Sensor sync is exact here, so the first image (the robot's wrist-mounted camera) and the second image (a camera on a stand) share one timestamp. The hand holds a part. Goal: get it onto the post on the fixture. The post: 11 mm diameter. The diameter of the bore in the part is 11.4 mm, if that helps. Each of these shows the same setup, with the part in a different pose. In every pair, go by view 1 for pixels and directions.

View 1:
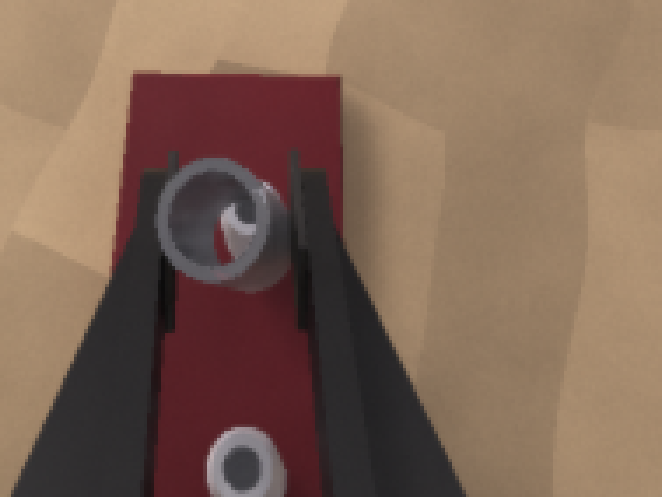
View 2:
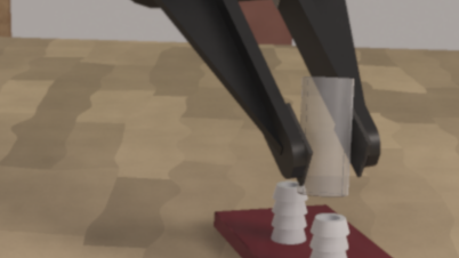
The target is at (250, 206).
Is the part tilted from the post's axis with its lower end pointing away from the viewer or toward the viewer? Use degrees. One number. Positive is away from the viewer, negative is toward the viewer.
+8

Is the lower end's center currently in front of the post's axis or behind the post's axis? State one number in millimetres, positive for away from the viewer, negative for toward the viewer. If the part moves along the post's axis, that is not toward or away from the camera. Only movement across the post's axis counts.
-6.0

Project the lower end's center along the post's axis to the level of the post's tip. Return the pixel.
(251, 247)

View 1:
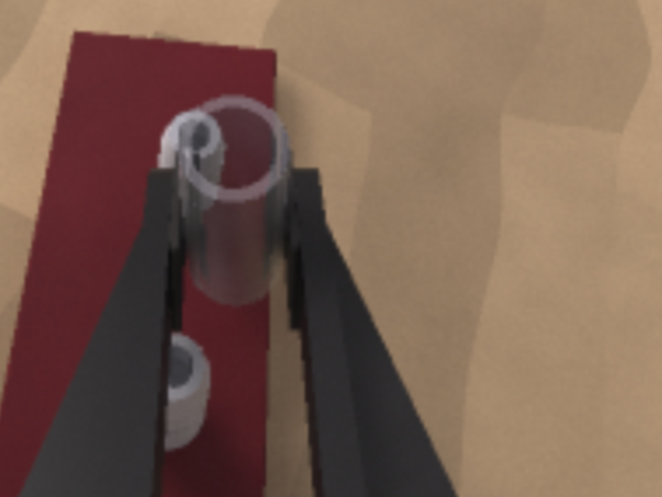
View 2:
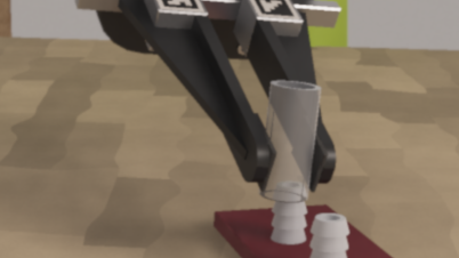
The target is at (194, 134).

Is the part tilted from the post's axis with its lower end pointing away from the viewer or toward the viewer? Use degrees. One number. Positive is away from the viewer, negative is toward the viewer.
+1

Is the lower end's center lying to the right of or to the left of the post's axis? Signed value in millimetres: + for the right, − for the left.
+9.1

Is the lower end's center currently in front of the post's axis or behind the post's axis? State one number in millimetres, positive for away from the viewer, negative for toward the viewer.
-19.1

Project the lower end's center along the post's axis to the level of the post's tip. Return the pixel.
(234, 258)

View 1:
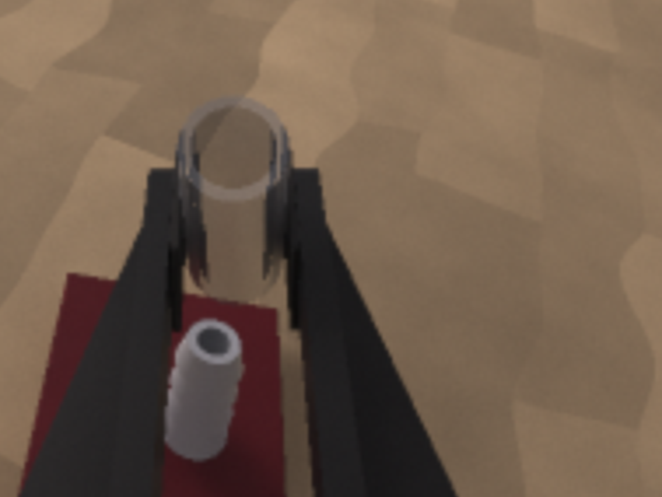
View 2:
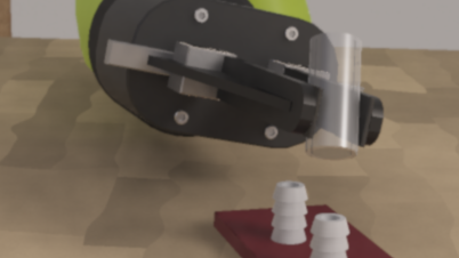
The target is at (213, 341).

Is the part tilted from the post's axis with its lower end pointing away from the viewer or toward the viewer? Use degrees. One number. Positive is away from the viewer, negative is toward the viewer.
+29

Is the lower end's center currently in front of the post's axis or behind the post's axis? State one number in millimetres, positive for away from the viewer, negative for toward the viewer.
-2.1

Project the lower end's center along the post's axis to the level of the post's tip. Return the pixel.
(212, 351)

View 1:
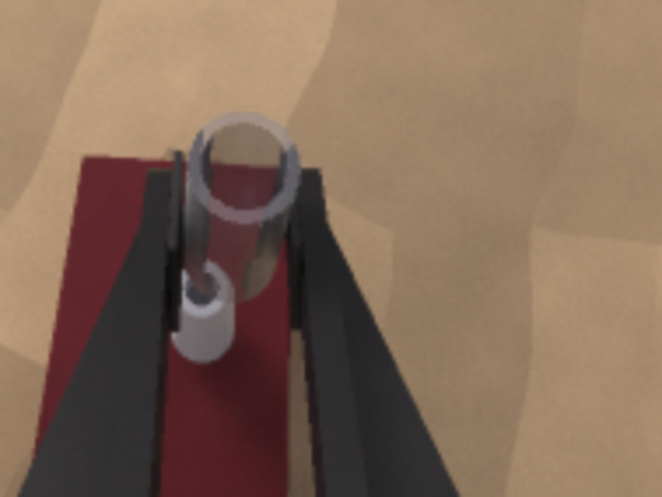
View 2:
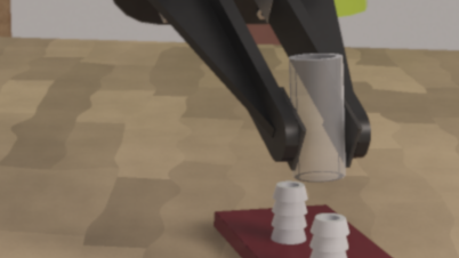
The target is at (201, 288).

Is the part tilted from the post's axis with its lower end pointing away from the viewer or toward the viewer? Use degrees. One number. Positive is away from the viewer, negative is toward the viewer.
+4

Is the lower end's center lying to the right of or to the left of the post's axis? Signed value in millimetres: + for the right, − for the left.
+4.4

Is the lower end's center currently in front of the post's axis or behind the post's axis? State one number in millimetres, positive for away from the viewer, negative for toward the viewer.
+0.7

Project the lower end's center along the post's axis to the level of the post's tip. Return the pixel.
(228, 283)
